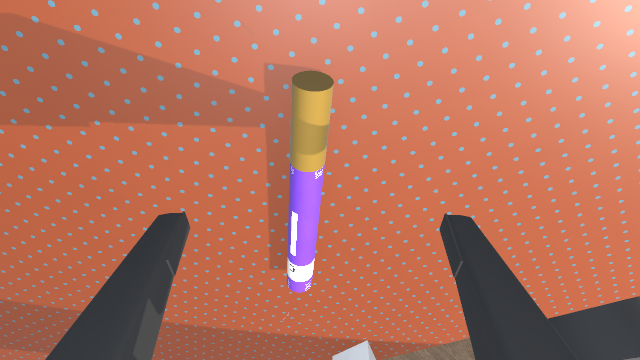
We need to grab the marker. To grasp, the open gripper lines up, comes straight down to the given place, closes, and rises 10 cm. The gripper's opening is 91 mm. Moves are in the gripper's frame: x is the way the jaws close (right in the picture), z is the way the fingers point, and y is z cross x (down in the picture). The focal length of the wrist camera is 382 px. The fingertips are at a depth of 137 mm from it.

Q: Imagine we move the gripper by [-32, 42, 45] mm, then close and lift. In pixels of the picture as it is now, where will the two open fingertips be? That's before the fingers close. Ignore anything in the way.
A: [164, 206] and [340, 208]

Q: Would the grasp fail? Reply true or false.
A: false

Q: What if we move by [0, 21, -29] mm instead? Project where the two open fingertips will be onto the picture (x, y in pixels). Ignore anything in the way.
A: [180, 324] and [448, 325]

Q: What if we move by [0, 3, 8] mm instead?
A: [195, 208] and [434, 210]
